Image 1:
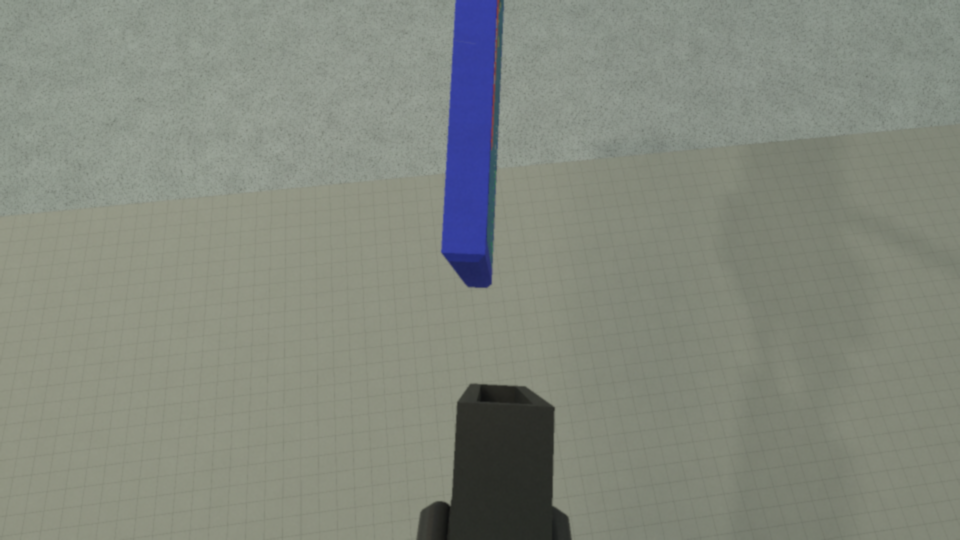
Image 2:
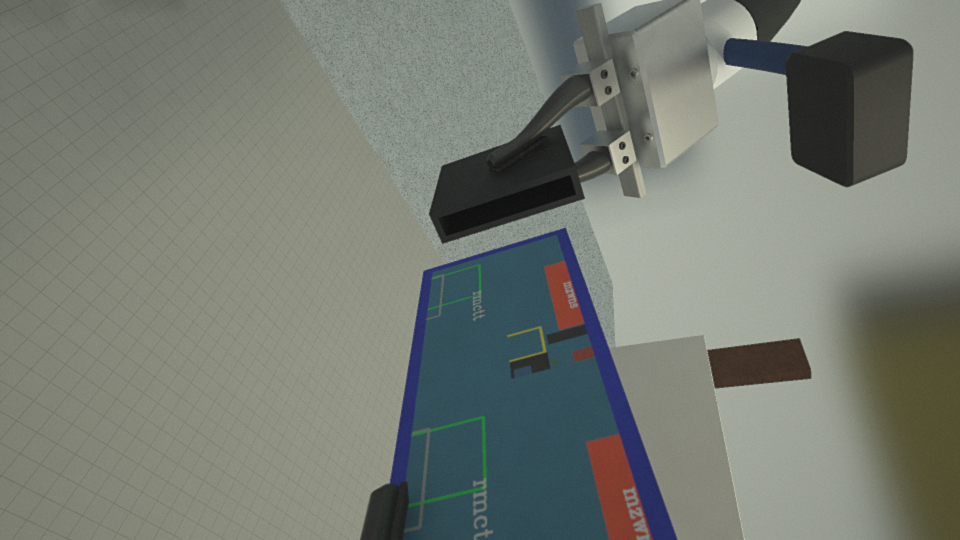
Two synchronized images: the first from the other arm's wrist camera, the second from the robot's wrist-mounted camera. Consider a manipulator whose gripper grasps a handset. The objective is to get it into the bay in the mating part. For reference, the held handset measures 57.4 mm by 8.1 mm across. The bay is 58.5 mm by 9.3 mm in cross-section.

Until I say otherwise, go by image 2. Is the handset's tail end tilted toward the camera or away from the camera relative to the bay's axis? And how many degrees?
1 deg toward
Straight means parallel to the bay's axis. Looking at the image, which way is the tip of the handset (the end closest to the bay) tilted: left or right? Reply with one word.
left
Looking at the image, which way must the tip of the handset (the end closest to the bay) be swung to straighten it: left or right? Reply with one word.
right
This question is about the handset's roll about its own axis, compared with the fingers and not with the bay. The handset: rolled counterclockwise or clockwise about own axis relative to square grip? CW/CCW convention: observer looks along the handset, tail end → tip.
counterclockwise
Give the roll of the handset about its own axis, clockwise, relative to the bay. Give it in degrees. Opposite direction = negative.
2
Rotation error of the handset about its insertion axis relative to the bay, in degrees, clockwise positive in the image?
+2
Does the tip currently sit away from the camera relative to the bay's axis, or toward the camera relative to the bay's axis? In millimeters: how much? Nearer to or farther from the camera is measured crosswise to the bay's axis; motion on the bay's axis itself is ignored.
10 mm away
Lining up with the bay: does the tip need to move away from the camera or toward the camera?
toward
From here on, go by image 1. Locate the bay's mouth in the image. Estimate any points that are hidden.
[500, 391]
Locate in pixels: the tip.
[471, 277]
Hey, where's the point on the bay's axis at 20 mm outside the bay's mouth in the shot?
[504, 299]
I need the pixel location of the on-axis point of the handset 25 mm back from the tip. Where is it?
[476, 176]
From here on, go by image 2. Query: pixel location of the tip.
[496, 256]
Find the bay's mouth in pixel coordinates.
[505, 206]
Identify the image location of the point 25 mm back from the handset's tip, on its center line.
[499, 291]
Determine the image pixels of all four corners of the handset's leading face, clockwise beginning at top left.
[428, 270], [562, 229], [566, 242], [433, 281]
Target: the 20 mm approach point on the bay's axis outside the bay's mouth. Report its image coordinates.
[506, 227]
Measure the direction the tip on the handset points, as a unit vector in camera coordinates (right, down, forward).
[-0.02, -0.49, 0.87]
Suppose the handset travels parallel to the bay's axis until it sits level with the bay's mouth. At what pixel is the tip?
[496, 227]
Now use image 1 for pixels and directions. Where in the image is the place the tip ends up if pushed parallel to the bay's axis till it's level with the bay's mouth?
[466, 388]
